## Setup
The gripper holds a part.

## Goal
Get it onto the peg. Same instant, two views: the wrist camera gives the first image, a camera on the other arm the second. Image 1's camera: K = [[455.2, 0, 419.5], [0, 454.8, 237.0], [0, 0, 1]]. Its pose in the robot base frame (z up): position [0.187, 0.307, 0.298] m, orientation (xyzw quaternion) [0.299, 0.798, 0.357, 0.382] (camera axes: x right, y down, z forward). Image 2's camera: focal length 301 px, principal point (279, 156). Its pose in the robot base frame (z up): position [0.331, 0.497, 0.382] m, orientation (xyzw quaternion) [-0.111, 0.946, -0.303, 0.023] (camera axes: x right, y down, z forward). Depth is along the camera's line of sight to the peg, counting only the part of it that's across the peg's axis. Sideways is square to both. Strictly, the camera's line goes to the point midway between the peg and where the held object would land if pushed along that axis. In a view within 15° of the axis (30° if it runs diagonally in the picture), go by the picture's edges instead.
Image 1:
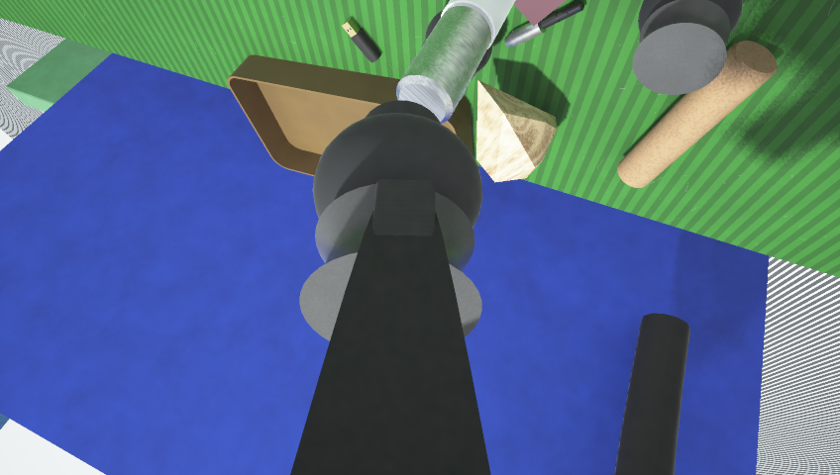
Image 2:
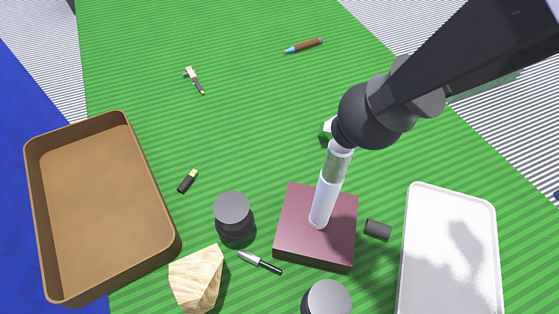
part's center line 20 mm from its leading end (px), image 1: (399, 174)
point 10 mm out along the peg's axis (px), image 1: (410, 124)

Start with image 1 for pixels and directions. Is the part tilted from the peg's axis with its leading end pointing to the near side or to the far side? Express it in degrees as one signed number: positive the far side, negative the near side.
23

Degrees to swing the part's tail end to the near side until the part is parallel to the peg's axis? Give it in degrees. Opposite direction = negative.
-23
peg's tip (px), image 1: (422, 104)
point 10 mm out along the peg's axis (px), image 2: (344, 137)

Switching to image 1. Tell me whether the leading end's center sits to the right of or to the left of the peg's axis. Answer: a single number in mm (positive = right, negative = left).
-0.1
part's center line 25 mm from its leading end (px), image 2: (367, 118)
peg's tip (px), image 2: (341, 145)
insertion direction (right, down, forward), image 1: [0.40, -0.80, 0.45]
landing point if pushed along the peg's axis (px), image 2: (341, 145)

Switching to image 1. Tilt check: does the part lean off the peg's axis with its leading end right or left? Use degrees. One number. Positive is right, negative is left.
-15
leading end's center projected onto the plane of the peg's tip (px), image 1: (421, 104)
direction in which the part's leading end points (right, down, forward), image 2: [-0.40, 0.30, 0.86]
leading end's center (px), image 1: (401, 138)
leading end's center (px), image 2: (346, 131)

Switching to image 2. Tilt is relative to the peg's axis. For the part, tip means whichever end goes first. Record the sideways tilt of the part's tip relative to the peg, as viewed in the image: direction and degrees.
Left, 26°
